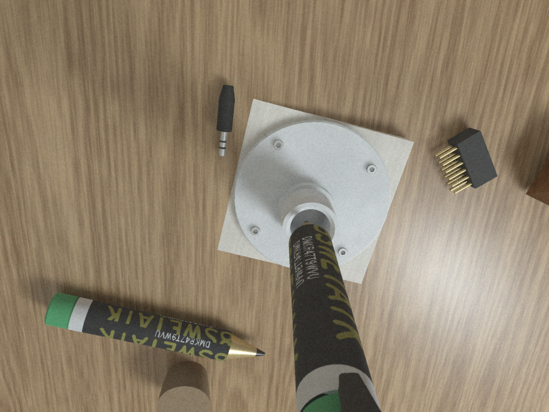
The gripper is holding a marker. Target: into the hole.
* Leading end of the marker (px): (306, 222)
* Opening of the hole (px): (310, 229)
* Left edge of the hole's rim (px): (290, 233)
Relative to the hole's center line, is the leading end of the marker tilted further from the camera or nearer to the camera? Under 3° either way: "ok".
ok
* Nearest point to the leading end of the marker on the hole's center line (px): (310, 230)
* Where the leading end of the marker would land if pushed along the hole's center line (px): (306, 221)
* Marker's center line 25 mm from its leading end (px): (310, 243)
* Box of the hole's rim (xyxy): [290, 210, 331, 248]
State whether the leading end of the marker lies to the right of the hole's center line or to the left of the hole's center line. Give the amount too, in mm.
1 mm left
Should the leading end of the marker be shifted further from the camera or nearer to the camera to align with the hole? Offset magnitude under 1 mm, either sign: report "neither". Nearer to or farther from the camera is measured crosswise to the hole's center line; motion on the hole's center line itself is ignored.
Further
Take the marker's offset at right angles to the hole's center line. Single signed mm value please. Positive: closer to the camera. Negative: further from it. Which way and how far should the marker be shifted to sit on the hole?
-5
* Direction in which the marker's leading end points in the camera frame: [0.01, -0.33, 0.94]
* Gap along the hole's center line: 2 mm
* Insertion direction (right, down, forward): [0.00, -0.32, 0.95]
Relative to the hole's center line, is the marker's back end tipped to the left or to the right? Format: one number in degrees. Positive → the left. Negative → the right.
0.9
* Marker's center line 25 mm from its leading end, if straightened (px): (310, 242)
